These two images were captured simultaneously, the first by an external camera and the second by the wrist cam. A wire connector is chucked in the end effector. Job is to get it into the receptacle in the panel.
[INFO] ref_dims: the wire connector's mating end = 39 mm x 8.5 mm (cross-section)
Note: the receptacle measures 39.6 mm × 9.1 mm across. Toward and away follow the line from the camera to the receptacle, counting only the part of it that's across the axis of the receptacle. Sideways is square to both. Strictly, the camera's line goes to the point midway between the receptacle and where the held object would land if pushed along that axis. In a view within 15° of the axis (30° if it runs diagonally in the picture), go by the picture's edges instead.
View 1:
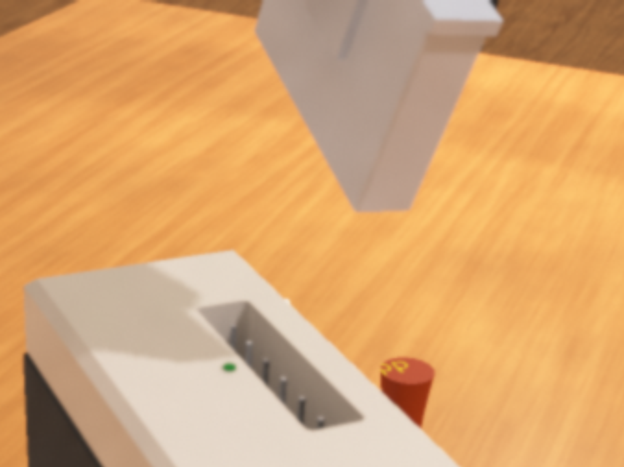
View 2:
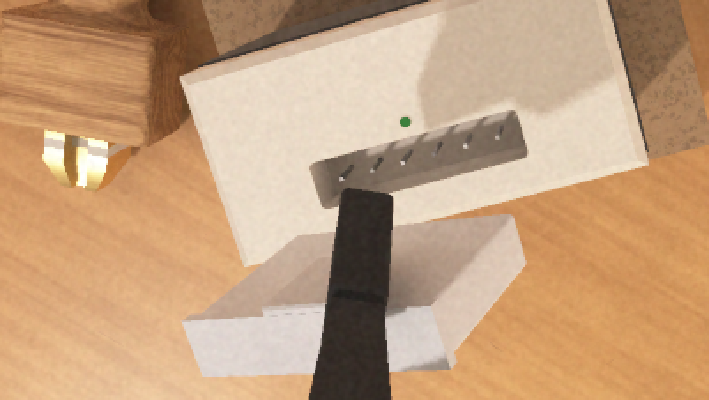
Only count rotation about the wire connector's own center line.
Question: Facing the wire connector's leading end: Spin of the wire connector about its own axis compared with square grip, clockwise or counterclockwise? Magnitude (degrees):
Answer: Clockwise, 29°

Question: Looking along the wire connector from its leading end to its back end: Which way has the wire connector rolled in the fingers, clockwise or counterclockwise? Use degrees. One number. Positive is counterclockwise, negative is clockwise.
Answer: -29

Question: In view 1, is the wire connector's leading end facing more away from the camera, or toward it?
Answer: Away
